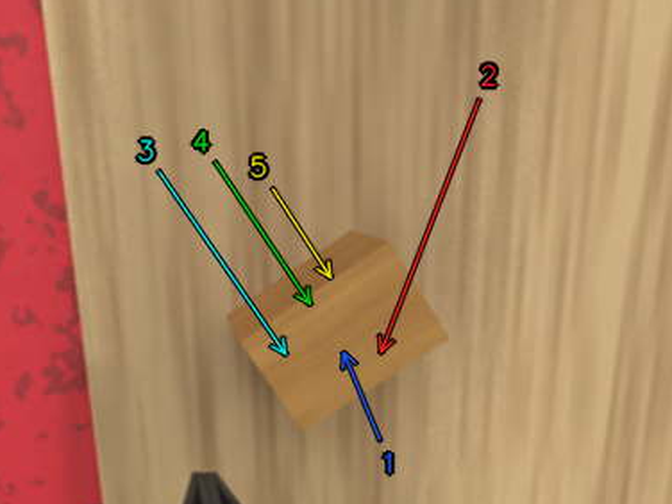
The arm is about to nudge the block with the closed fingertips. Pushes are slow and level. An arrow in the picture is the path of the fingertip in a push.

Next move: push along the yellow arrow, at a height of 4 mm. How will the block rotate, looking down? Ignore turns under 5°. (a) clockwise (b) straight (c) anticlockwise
a

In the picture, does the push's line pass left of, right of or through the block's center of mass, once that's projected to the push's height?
Right of it

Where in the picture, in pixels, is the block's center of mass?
(328, 326)

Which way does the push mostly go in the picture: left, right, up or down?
down

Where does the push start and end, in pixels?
From (272, 188) to (330, 277)
